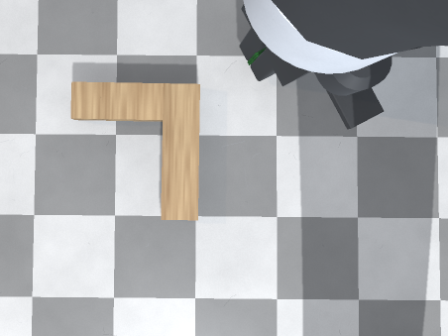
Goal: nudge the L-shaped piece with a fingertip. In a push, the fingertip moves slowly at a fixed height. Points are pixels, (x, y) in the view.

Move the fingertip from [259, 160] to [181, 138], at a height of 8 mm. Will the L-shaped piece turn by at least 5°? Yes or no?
No
